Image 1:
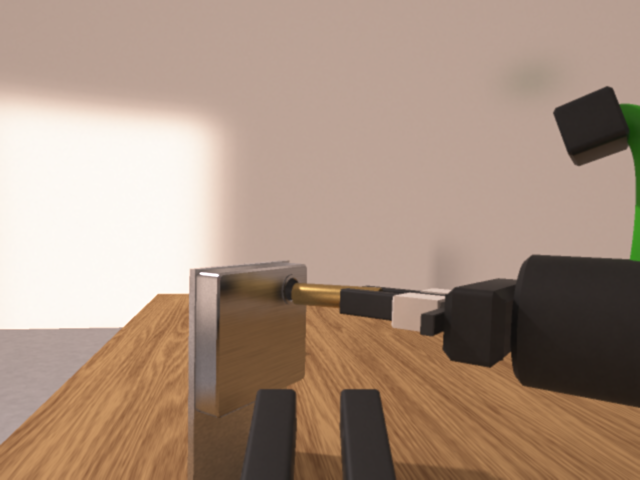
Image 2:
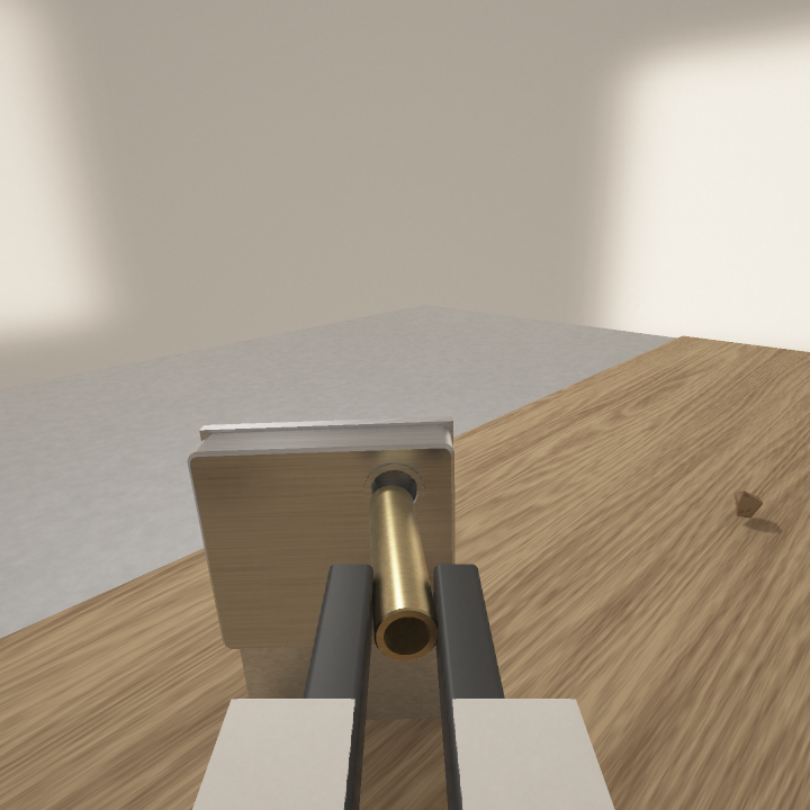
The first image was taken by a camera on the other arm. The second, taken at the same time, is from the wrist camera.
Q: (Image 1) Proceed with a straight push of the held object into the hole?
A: Not yet. Swing the held object's rear end 2° down in the image and 4° closer to the camera, pivoting on its tip. Shift the held object 2.3 mm up in the image and 0.5 mm farther from the camera. Then push it straight in.

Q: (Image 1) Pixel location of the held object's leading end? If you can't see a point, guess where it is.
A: (297, 293)

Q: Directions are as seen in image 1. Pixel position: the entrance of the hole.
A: (292, 289)

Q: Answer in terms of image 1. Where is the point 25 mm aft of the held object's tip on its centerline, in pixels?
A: (333, 296)

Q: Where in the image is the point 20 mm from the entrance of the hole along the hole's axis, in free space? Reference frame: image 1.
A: (319, 292)

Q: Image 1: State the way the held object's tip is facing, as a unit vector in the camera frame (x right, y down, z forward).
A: [-0.88, -0.01, 0.47]

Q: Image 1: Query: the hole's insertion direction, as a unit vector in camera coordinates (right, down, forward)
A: [-0.84, -0.04, 0.54]

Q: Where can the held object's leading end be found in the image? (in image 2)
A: (391, 505)

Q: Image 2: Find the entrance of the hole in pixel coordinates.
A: (394, 491)

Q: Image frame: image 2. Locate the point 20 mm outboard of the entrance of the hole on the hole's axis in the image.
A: (393, 528)

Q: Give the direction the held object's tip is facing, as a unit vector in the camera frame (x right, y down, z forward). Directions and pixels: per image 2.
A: [-0.08, -0.31, 0.95]

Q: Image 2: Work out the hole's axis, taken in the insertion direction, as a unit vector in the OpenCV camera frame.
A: [0.00, -0.34, 0.94]

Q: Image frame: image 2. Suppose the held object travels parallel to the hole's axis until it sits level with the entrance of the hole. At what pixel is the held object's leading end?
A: (391, 498)

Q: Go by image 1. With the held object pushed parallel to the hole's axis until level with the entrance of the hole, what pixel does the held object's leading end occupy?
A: (291, 293)

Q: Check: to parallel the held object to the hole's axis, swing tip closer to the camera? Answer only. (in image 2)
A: Yes

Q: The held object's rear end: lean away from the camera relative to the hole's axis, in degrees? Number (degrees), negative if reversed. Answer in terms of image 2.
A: -2

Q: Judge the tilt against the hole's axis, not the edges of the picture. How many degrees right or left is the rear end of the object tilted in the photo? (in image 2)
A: 5° right.
